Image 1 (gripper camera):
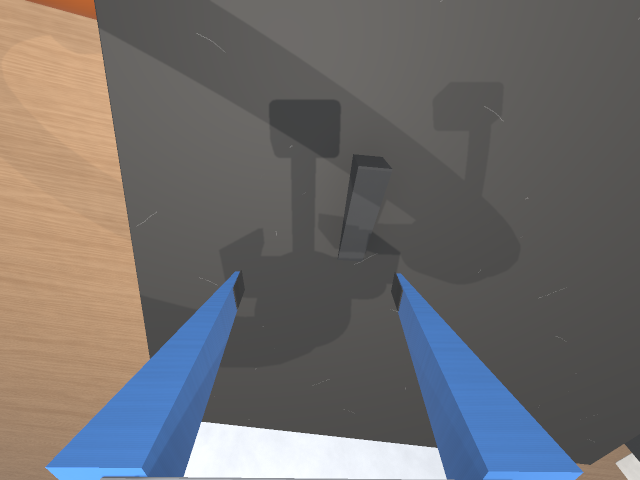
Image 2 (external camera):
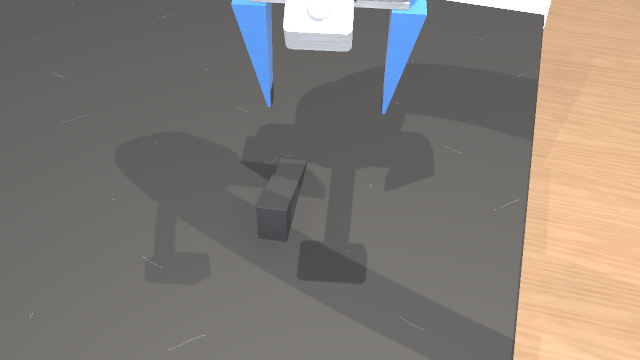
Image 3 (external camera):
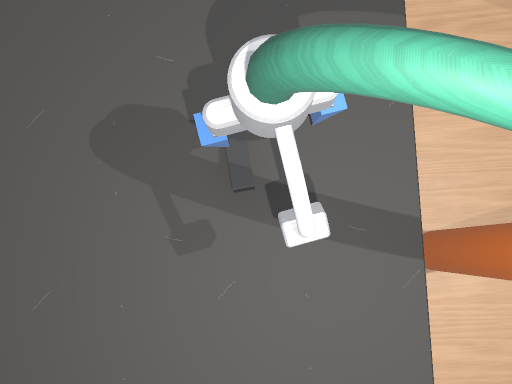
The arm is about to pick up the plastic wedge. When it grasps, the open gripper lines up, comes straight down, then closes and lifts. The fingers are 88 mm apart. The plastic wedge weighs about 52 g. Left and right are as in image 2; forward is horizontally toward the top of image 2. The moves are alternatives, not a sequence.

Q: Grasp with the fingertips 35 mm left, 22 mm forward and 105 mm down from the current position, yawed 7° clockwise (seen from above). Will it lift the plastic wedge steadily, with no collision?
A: Yes.

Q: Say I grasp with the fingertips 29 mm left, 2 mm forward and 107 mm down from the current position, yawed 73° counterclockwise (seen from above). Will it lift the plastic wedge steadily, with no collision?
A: No.

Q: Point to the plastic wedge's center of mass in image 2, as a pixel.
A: (280, 199)

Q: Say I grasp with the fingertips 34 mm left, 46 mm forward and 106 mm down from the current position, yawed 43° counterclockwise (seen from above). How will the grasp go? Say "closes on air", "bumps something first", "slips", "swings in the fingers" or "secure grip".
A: slips

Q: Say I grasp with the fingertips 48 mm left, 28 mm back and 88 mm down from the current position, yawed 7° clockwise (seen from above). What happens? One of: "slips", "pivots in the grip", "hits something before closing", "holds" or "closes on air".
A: holds

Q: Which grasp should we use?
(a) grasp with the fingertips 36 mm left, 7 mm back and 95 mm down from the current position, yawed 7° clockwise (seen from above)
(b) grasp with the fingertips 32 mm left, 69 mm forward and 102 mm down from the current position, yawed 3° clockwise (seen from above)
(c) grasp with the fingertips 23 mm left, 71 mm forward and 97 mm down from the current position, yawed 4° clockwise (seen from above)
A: (a)

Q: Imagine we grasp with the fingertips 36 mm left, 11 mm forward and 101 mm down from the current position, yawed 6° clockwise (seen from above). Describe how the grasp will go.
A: It's held firmly, and lifts cleanly.

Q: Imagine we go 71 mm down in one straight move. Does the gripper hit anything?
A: No.

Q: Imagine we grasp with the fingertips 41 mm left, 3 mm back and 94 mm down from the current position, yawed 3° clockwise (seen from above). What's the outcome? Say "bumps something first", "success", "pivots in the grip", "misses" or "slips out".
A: success

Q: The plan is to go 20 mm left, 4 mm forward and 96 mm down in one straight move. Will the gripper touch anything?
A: No.

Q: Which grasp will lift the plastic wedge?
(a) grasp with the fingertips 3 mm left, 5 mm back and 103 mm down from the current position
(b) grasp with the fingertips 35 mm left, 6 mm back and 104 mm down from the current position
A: (b)

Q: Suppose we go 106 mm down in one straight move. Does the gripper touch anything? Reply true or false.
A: true
